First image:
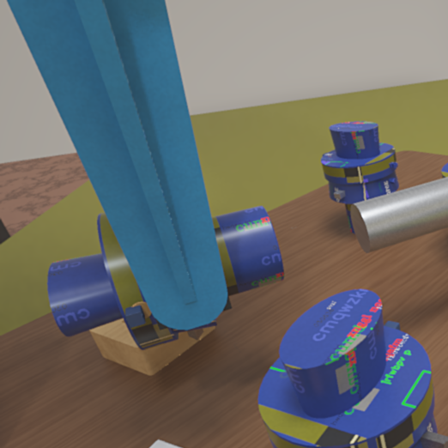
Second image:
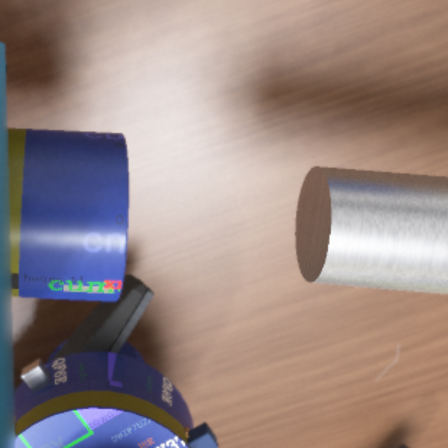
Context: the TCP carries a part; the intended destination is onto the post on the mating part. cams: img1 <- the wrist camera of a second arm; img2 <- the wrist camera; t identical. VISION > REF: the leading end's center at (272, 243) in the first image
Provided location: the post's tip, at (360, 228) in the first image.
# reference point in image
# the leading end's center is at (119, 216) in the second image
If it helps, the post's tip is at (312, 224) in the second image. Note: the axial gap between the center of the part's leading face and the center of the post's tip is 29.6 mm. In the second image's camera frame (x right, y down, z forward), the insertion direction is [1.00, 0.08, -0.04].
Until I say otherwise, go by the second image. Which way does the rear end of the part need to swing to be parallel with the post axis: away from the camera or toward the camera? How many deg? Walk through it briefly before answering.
If it were straight, the part would be seen about 86° from end-on
It's seen about 84° from end-on
Its rear end leans 86 - 84 = 2° toward the camera, so its leading end points away from the camera
Answer: 2° away
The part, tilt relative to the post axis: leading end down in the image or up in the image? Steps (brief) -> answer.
Leading end at (119, 216)
10 mm back along its center line: (52, 213)
If it were straight, that would be at (52, 211)
The difference has a component of 2.5 px down in the image
At about 6.73 px/mm, that's 2.5 / 6.73 = 0.4 mm
Its rear end leans asin(0.4 / 10) = 2° that way, so its leading end points up in the image
Answer: Up
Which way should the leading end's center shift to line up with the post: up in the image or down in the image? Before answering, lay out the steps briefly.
Leading end at (119, 216), post at (312, 224)
Gap along the axis ≈ 29.6 mm
Pushed straight on, it lands at (319, 233)
Its miss has a component of 8.5 px down in the image
Scale that way ≈ 6.68 px/mm
Offset = 8.5 / 6.68 = 1.3 mm
Answer: Up
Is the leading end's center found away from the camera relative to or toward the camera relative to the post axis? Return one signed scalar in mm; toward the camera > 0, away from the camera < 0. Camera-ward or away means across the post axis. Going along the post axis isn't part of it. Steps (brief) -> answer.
The second image: leading end at (119, 216), post at (312, 224)
The first image: leading end at (272, 243), post at (360, 228)
Let g be the gap along the axis, d the offset away from the second image's camera, and s the offset downward in the second image
s ≈ 1.3 mm
In the second image it looks 27.1 mm out along the axis: 0.96 g + 0.29 d = 27.1
In the first image it looks -3.7 mm across the axis (down is positive): 0.99 d + 0.12 s = -3.7
Solving: g = 29.4 mm, d = -3.9 mm
Answer: +3.9
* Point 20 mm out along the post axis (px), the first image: (304, 245)
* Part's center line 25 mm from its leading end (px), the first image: (191, 264)
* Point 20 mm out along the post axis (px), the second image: (180, 213)
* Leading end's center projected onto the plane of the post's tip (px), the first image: (358, 218)
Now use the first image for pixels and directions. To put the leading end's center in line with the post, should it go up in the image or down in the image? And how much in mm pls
3.8 mm down
